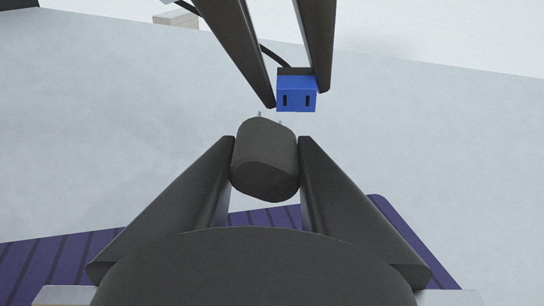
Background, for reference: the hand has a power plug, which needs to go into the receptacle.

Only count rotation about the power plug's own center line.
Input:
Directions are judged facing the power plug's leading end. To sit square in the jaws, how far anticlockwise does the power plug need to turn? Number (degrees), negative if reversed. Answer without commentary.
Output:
-27
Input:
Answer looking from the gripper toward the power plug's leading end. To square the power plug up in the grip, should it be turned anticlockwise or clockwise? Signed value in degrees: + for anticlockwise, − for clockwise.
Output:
27
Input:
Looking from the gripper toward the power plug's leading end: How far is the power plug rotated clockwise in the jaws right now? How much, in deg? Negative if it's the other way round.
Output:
27
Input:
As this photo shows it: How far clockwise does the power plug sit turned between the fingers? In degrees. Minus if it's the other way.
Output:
27
